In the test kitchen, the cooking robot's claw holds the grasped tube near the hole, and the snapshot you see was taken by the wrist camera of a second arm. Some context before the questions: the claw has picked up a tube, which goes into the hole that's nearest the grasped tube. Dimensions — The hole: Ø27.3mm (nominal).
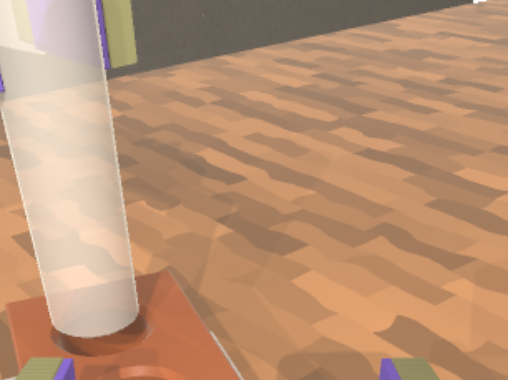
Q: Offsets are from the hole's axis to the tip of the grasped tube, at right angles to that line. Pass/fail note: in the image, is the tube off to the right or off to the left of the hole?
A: Off to the left
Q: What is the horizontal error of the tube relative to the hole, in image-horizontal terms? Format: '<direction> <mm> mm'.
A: left 1.5 mm
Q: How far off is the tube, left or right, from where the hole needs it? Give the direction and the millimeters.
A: 1.5 mm left
